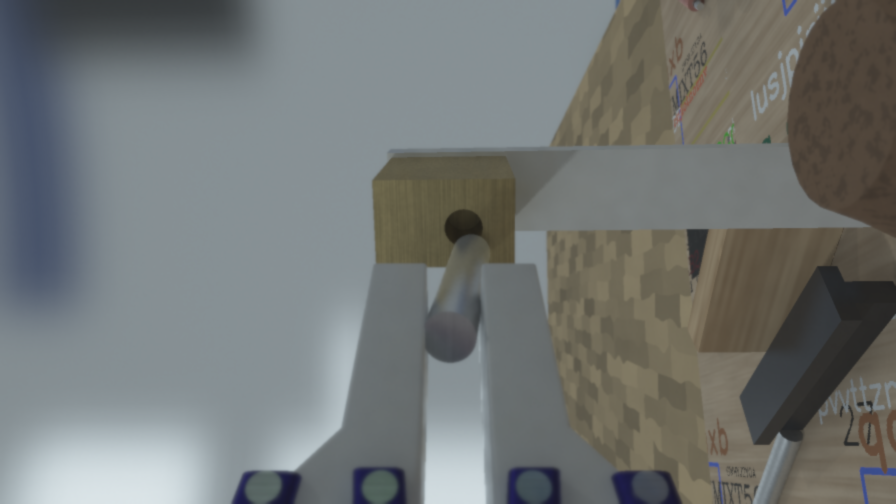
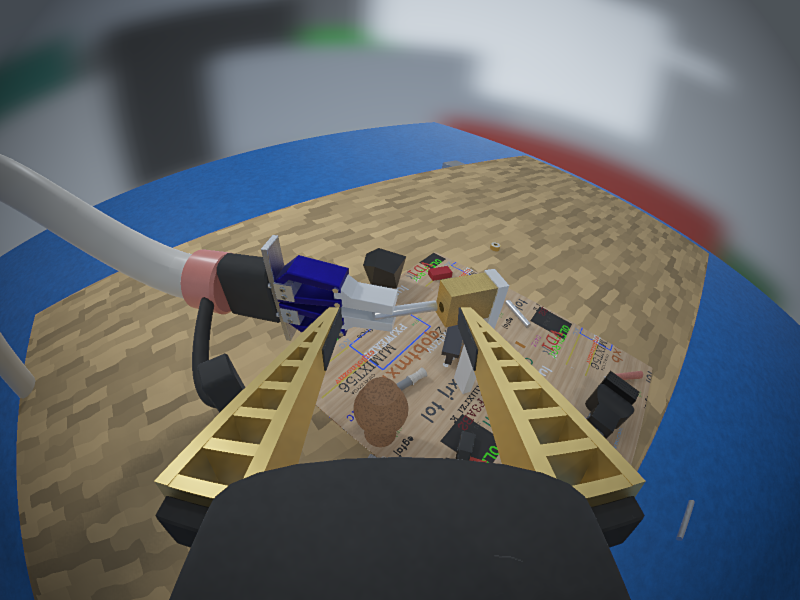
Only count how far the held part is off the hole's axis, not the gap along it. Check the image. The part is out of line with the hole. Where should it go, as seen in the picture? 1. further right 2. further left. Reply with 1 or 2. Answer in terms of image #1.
2
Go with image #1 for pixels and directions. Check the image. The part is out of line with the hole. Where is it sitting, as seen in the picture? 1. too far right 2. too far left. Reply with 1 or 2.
1
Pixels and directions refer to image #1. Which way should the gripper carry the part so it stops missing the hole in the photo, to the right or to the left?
It should carry it to the left.
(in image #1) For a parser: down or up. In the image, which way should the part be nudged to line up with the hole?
up
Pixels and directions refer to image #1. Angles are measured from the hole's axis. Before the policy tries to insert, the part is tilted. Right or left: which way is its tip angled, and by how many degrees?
Right, 4 degrees
